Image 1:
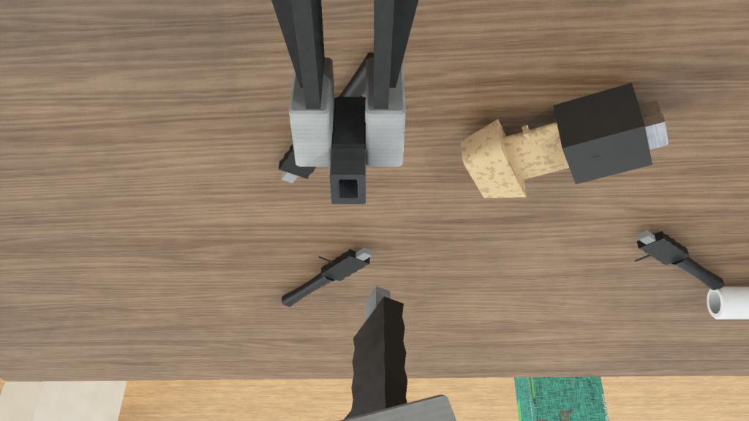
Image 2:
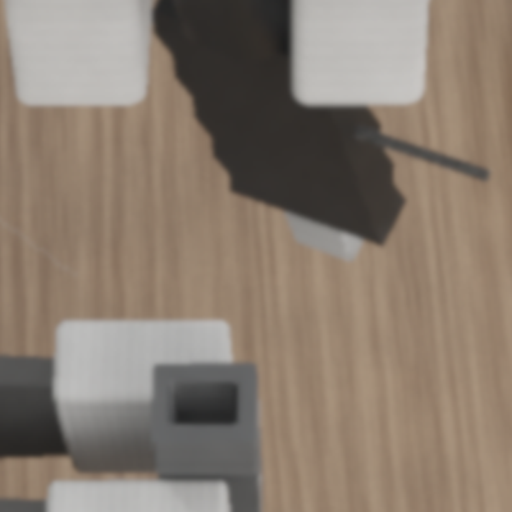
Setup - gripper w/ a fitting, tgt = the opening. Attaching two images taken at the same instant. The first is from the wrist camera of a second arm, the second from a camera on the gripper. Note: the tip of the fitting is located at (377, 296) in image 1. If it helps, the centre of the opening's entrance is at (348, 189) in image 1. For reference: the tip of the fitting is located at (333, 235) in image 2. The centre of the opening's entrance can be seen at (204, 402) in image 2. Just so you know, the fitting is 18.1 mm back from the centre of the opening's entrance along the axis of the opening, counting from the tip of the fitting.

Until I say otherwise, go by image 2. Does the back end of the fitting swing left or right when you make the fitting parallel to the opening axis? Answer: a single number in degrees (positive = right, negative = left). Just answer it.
11
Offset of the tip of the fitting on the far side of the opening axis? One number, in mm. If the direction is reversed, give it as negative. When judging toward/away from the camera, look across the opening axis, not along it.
5.4
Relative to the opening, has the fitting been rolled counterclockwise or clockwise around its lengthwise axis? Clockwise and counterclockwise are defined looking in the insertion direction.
clockwise
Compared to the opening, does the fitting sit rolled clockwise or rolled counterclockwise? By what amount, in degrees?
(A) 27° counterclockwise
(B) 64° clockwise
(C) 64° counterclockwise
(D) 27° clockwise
D
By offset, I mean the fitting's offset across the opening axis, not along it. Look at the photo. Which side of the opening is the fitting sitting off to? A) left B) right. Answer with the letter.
B
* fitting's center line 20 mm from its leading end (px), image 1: (378, 383)
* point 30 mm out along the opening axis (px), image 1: (343, 322)
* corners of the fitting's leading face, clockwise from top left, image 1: (376, 285), (390, 290), (379, 306), (364, 301)
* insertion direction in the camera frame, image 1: [0.00, -0.75, 0.66]
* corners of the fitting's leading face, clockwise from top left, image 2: (314, 207), (371, 227), (352, 263), (296, 242)
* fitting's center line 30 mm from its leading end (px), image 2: (246, 23)
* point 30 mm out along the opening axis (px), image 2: (187, 232)
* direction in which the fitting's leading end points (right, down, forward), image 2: [0.21, 0.45, 0.87]
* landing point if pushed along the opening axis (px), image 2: (330, 336)
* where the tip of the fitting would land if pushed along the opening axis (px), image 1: (377, 223)
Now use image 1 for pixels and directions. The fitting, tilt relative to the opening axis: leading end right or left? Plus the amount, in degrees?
0°
